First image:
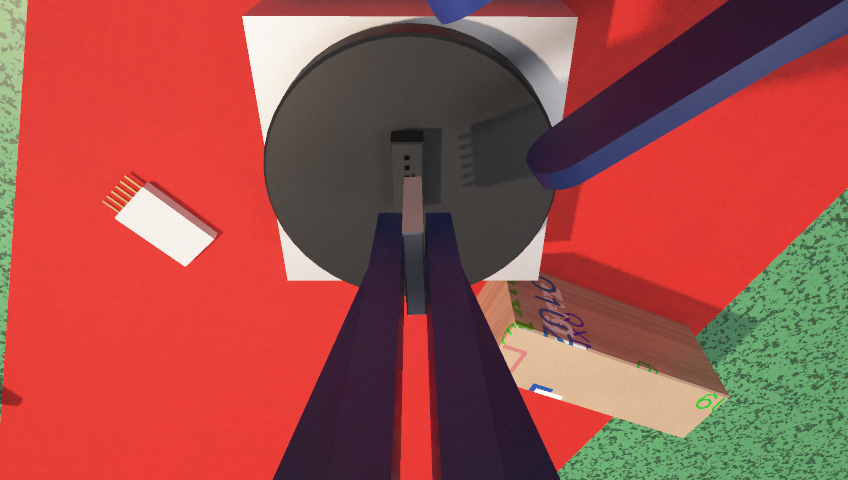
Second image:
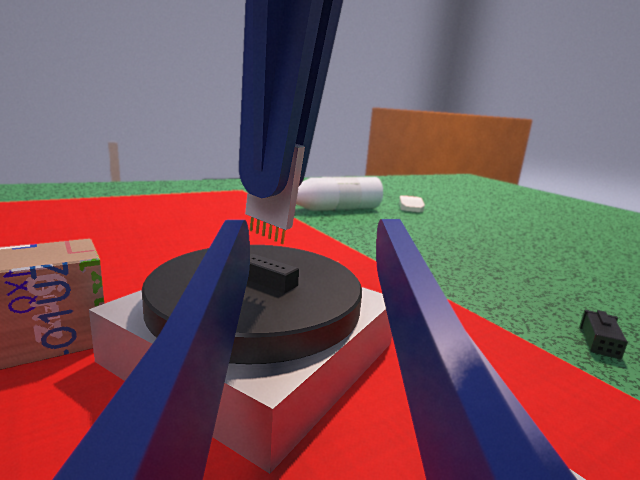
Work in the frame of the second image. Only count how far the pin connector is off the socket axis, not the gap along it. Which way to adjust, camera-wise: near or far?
Far.

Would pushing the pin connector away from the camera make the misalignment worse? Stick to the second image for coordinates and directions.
No

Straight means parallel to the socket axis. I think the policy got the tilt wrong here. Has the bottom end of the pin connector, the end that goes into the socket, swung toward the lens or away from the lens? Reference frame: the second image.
away

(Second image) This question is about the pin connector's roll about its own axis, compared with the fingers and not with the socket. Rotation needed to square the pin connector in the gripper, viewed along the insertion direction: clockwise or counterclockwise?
Clockwise

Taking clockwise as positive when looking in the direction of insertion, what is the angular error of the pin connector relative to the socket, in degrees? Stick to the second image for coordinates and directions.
-2°

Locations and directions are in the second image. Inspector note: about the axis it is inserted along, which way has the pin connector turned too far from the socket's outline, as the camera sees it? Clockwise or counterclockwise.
counterclockwise

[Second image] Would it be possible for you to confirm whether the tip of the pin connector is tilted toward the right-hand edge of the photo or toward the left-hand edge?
It is tilted toward the left-hand edge.

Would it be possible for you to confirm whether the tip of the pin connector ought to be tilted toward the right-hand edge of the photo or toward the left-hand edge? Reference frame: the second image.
It ought to be tilted toward the right-hand edge.

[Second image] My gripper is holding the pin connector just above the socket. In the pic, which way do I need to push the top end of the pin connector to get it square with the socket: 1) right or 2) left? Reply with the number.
2

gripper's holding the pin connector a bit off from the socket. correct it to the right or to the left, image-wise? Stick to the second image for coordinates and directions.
to the right

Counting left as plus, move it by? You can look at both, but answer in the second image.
-0.9 mm

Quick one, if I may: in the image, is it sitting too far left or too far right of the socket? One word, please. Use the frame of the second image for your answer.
left
